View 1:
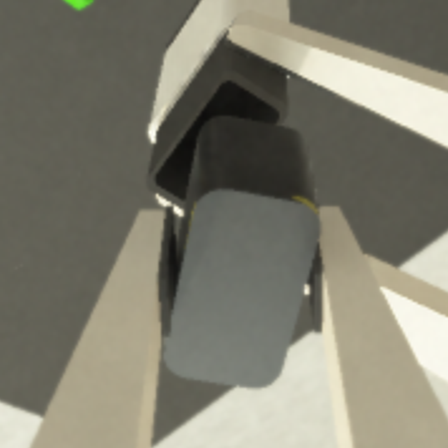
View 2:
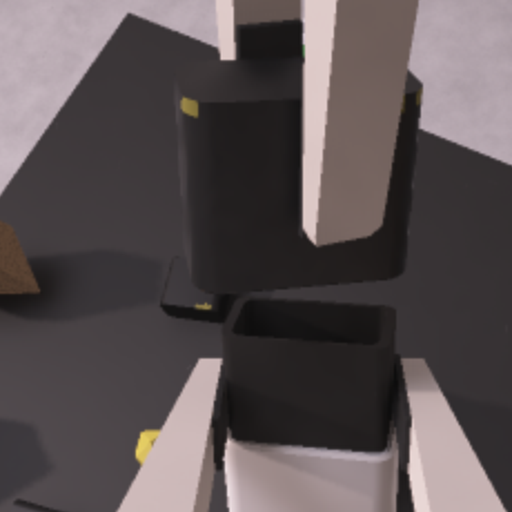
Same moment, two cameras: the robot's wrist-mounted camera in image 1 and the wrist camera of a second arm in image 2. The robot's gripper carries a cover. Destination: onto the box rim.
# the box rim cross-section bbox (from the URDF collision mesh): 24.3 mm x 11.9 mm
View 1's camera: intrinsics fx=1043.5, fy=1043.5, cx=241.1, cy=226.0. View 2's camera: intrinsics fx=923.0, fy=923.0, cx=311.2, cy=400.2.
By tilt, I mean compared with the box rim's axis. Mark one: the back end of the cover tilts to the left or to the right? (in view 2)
right
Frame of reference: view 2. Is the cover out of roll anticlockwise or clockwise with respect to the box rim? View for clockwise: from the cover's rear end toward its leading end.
Anticlockwise
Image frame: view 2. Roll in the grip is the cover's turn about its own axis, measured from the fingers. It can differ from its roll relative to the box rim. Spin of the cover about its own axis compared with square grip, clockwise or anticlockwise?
Clockwise
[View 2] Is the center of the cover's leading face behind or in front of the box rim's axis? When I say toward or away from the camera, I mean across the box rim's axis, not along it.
In front
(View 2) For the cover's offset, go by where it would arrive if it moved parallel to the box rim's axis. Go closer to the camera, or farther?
Farther.
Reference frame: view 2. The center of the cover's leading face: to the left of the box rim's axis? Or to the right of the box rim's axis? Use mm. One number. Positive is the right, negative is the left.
-2.0
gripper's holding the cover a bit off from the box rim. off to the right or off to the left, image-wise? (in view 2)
to the left
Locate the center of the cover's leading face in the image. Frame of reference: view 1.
(238, 208)
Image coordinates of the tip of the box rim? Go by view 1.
(215, 148)
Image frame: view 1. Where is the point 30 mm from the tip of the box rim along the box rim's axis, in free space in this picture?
(207, 248)
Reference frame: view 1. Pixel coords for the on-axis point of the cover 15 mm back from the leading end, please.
(239, 259)
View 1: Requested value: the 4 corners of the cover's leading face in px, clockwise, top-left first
(203, 110), (313, 131), (269, 297), (168, 280)
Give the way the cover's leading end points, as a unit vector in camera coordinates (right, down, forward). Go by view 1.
[-0.01, -0.47, 0.88]
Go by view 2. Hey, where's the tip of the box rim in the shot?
(309, 321)
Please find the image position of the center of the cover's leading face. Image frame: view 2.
(293, 259)
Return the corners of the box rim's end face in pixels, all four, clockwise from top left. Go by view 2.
(237, 295), (397, 306), (389, 349), (218, 336)
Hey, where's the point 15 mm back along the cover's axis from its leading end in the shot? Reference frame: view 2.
(295, 150)
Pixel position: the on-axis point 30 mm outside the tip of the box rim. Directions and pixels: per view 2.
(305, 115)
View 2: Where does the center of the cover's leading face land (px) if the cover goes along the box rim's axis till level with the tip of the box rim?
(296, 339)
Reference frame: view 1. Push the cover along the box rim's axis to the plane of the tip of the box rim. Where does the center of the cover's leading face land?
(239, 170)
